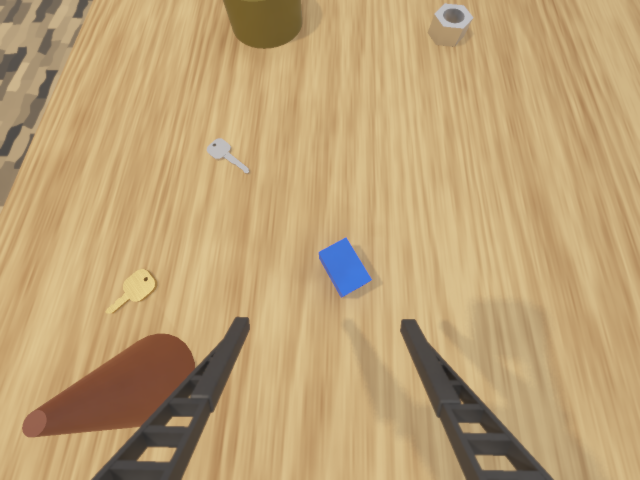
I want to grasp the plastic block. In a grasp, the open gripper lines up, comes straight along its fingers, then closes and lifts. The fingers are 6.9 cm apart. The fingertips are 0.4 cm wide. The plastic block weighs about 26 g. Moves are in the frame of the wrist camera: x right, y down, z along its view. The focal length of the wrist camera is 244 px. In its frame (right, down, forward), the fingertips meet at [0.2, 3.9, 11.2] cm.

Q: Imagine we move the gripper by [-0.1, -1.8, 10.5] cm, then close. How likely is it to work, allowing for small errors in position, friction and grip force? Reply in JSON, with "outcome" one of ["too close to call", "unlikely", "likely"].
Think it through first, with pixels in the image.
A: Open fingertips: [282, 262] and [360, 263]
Their height above the table: 0.8 cm
Way in: a finger hits the plastic block at [365, 279].
Answer: {"outcome": "unlikely"}
